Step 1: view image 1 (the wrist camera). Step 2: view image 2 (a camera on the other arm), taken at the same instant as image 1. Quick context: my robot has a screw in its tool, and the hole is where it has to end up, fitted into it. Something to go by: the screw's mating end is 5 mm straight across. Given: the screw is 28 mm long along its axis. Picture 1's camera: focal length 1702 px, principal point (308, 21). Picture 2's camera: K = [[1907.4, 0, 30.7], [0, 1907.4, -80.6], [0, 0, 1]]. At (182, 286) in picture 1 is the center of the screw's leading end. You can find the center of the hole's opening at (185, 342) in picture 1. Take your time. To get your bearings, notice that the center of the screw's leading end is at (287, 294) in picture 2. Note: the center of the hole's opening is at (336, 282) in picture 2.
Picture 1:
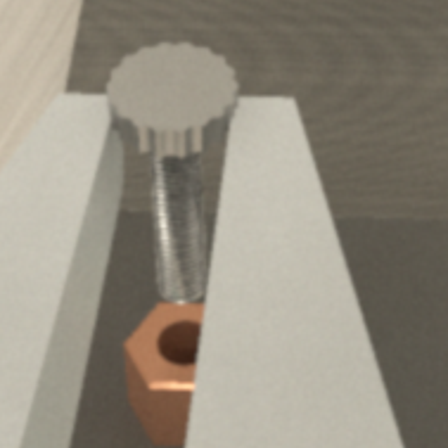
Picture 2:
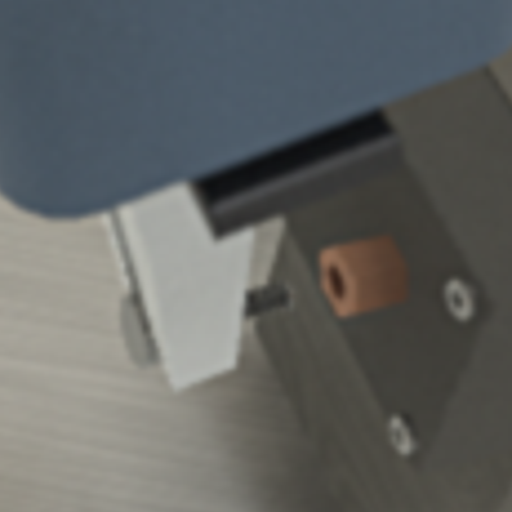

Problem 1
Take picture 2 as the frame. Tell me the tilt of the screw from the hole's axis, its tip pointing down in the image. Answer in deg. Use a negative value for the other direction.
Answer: 0
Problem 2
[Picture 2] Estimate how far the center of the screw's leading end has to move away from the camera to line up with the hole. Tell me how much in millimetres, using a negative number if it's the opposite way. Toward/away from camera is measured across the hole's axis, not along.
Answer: 0.0
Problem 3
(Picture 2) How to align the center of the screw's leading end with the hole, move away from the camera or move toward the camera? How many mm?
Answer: 0.0 mm
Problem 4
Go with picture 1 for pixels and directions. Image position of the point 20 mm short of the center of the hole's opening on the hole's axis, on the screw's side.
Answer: (178, 214)
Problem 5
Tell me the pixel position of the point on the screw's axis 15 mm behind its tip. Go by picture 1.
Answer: (177, 184)
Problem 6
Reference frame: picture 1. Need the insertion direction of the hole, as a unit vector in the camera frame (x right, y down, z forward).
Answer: [-0.02, 0.75, 0.66]
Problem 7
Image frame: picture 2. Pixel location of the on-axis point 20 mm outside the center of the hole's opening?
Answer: (228, 308)
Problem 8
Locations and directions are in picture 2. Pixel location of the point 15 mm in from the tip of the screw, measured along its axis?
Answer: (205, 314)
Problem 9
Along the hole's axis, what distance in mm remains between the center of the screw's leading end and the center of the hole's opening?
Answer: 9.2 mm
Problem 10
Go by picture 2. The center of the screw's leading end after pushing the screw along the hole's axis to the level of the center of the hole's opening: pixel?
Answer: (336, 282)
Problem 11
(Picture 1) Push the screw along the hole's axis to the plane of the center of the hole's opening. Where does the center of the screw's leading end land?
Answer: (185, 342)
